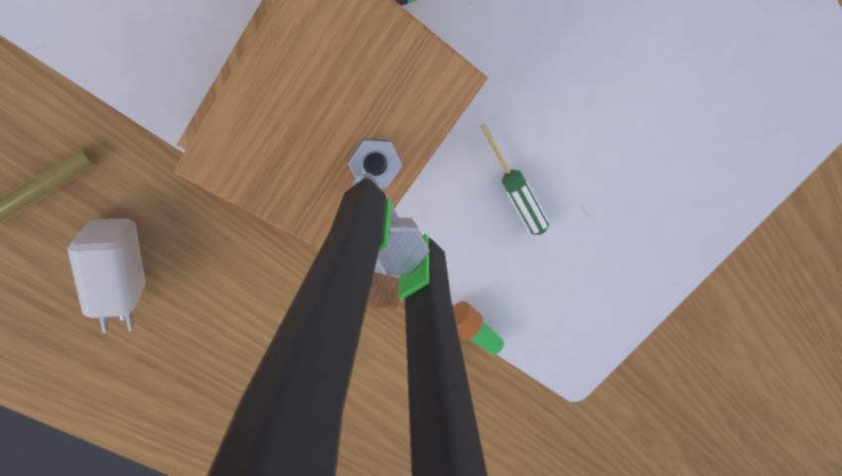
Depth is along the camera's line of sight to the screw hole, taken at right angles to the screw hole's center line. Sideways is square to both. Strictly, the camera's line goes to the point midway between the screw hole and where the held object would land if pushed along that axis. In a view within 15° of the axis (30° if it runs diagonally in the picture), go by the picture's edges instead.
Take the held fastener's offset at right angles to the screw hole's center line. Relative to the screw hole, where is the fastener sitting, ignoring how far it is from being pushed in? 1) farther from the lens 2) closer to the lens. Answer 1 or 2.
1
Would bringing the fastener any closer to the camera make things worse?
No
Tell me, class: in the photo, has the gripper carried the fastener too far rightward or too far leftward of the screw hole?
It has carried it too far leftward.
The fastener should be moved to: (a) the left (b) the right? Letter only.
b
